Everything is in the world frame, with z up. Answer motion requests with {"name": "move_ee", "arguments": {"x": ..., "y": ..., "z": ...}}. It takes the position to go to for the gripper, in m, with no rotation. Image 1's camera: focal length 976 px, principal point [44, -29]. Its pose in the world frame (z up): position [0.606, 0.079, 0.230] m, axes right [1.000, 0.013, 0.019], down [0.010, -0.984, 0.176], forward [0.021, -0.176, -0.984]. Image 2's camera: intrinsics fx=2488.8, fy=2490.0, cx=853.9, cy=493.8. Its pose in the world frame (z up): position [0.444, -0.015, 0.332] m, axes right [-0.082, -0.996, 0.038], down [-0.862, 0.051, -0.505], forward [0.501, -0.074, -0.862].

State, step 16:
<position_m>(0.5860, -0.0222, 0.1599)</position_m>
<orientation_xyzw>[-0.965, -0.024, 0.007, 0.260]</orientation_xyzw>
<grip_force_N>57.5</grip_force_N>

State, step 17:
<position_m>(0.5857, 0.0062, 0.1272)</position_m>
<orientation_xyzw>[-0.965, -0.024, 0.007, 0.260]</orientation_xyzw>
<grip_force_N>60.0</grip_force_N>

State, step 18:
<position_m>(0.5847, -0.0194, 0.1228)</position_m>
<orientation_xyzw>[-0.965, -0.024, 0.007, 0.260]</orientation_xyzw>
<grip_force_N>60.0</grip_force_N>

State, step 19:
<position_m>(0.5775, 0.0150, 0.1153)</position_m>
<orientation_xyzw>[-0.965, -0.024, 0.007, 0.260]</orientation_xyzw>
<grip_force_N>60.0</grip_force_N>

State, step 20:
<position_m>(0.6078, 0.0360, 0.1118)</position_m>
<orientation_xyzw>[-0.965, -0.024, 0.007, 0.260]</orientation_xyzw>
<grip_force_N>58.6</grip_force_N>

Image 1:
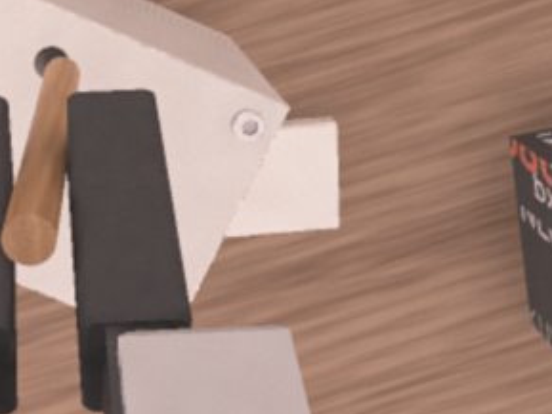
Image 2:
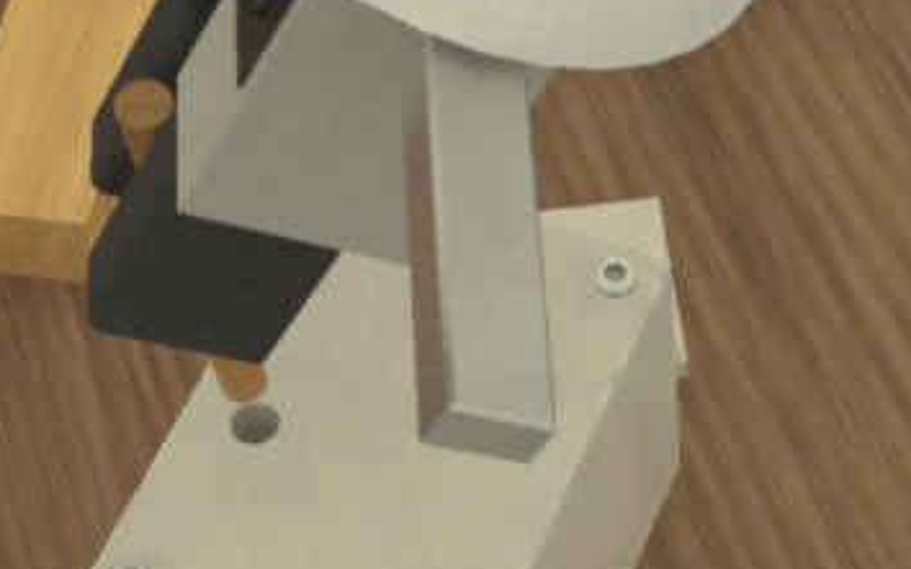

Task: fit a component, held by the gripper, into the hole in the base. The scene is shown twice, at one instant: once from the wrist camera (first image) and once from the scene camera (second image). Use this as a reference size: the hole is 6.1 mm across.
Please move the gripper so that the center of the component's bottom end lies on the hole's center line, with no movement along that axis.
{"name": "move_ee", "arguments": {"x": 0.6062, "y": 0.0358, "z": 0.1118}}
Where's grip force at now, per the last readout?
58.6 N
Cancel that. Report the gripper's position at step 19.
(0.5775, 0.0150, 0.1153)
